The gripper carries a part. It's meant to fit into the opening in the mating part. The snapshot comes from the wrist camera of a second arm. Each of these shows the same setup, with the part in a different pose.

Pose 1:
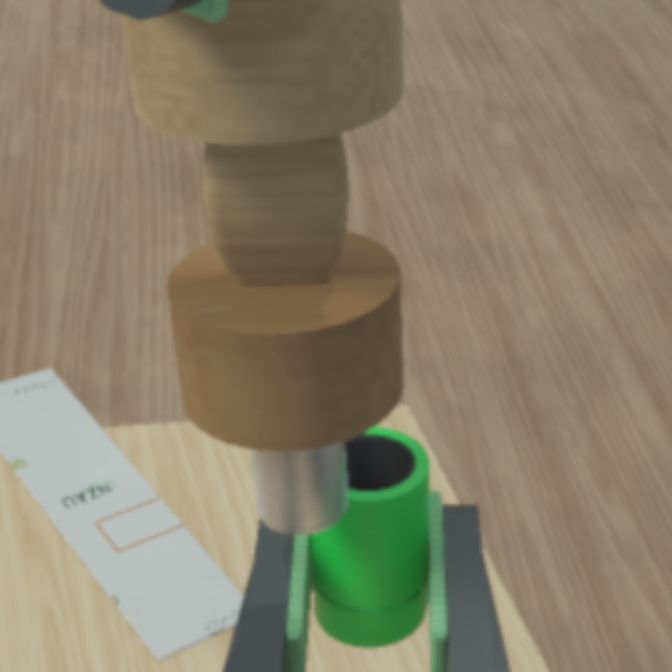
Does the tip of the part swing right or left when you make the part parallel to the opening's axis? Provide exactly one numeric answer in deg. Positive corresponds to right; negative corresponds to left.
-2

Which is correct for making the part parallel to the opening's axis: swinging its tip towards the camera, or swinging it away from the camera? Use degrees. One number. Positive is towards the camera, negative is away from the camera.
-1

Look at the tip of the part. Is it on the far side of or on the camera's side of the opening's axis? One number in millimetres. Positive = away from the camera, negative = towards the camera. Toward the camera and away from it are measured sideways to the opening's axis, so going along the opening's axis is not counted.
-11
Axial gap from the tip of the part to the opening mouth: 3 mm

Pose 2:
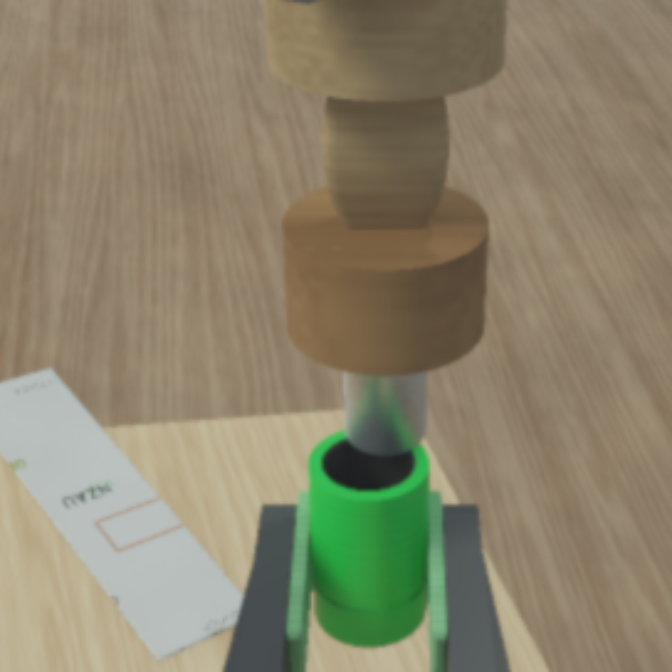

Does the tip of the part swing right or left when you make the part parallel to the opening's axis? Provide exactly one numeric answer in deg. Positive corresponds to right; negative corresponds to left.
0

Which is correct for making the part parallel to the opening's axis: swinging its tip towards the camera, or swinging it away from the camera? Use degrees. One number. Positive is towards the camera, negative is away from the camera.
0

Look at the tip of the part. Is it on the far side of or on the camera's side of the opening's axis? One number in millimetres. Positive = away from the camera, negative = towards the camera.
+6
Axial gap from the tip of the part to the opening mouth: 0 mm

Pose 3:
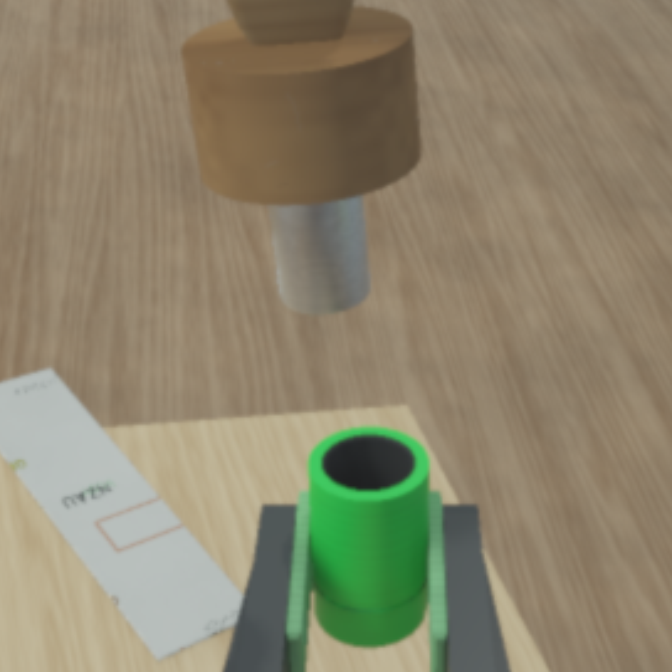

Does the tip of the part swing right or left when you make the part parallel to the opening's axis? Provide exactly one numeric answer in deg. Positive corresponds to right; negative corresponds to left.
-4

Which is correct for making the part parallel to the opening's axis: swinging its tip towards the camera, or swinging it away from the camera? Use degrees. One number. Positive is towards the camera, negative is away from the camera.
-2

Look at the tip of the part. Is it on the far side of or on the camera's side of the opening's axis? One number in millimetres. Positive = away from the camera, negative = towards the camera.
+1
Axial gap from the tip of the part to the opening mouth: 23 mm

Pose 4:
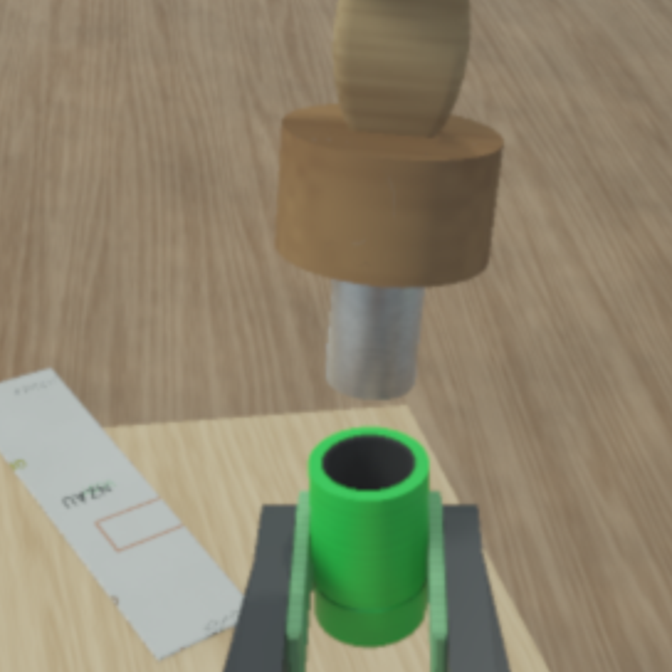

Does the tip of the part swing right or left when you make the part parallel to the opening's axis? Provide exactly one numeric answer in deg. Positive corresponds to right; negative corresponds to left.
+5

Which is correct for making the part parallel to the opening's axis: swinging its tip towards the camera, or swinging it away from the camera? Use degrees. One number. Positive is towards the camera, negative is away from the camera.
-9

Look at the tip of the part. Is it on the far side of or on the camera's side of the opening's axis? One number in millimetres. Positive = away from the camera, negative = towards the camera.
-3
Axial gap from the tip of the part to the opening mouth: 13 mm

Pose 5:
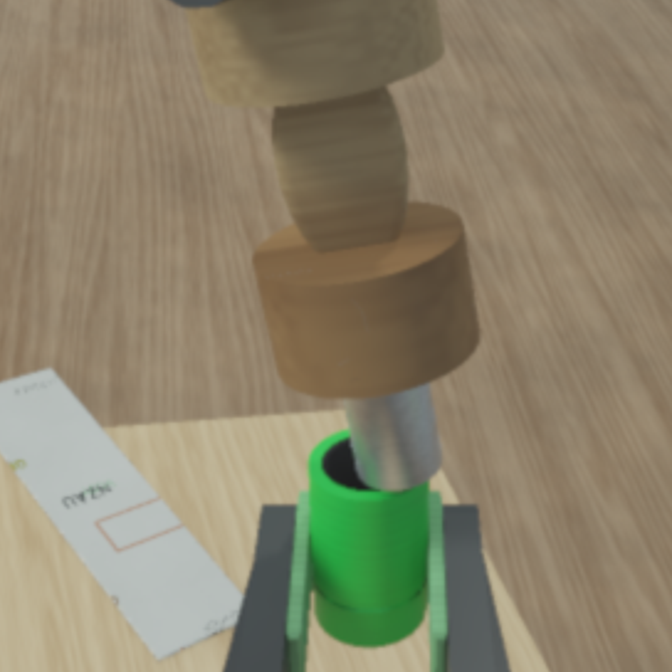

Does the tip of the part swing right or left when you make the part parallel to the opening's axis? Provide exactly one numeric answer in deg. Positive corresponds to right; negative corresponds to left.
-9

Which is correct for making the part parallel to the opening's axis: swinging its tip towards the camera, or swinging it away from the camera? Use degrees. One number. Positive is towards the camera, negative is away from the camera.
-6

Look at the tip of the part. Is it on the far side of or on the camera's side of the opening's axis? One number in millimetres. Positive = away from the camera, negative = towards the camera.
-3
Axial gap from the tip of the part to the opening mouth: 1 mm

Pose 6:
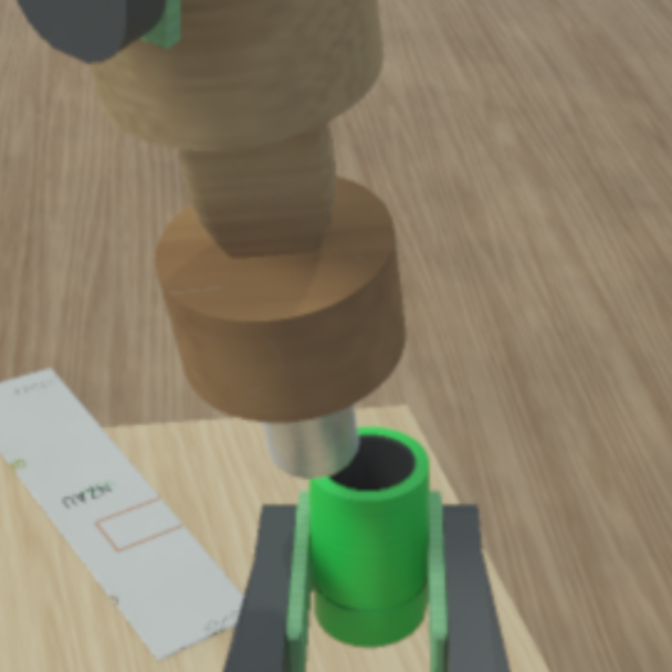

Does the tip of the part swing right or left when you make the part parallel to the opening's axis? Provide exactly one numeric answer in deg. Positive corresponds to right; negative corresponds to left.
-6

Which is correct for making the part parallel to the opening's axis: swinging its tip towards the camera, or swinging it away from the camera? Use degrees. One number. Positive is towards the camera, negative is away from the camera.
+10

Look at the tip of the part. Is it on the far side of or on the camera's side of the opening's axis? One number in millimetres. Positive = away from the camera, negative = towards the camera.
-8
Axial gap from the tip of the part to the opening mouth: 8 mm

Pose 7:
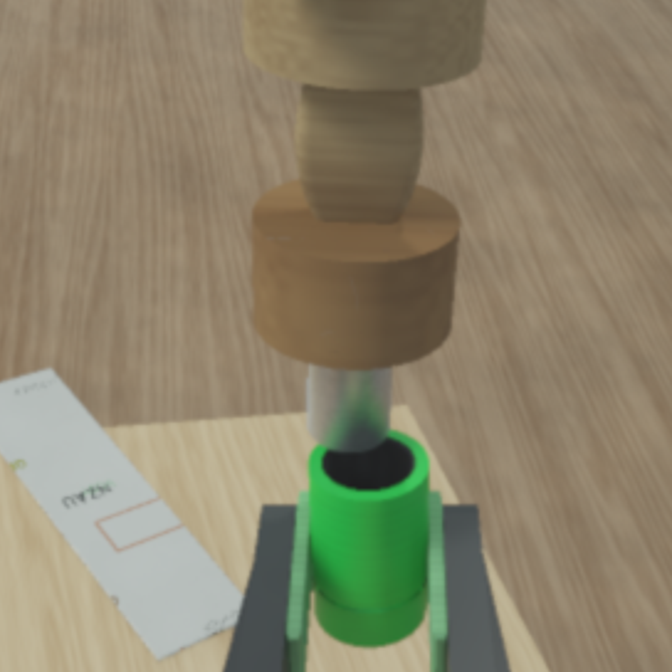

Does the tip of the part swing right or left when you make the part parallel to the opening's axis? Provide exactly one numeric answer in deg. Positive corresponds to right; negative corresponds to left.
+3

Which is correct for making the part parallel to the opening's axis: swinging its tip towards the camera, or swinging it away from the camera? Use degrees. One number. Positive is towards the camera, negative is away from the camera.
-1

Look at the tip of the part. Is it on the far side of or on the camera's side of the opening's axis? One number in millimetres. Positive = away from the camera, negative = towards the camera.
+5
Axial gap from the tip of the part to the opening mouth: 1 mm

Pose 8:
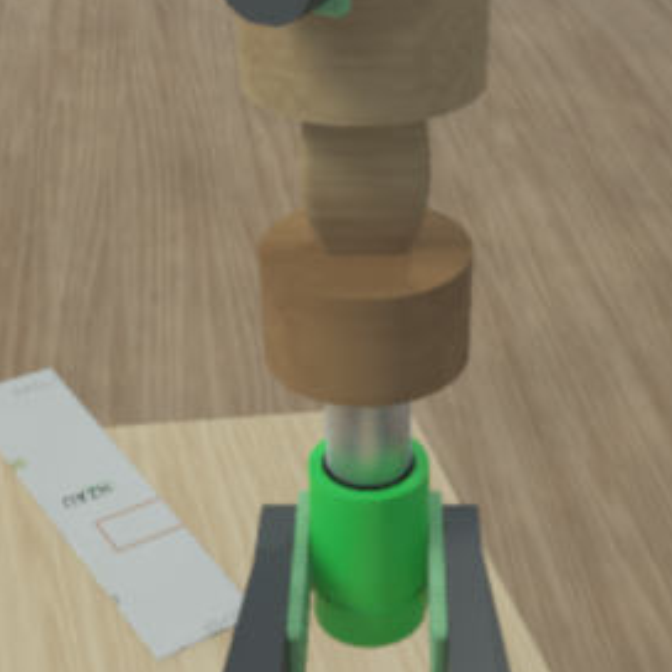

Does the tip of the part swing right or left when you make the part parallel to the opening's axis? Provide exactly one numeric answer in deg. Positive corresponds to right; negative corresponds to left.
0

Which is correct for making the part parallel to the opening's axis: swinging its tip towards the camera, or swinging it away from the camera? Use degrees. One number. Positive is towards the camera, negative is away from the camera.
0

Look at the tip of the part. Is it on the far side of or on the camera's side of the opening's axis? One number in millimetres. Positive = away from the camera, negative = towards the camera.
0
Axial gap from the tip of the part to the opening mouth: 0 mm
